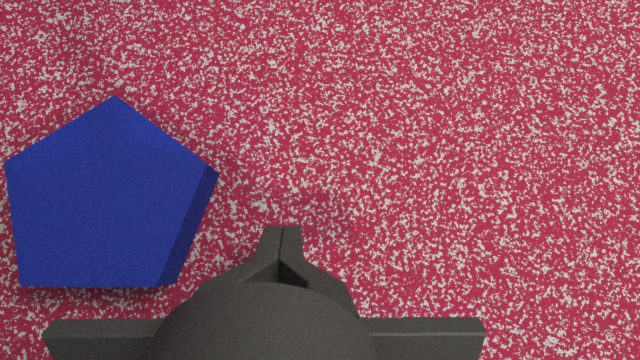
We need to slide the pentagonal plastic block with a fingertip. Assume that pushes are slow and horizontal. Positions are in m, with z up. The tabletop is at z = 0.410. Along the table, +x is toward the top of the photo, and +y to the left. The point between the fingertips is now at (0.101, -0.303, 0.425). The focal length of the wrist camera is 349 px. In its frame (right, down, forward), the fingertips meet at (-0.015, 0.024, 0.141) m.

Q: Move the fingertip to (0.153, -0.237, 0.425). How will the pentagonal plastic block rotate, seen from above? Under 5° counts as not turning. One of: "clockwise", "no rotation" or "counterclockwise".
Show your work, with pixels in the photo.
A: The push goes from (283, 239) to (133, 119).
In the photo, it goes mostly left.
The center of mass is at (114, 199). Projected to the push's height, it's at (107, 196).
The push's line passes above the center of mass.
Pushing left, above the center of mass, turns it counterclockwise.
Answer: counterclockwise

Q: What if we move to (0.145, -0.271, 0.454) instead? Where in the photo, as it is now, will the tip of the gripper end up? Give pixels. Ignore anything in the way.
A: (184, 108)
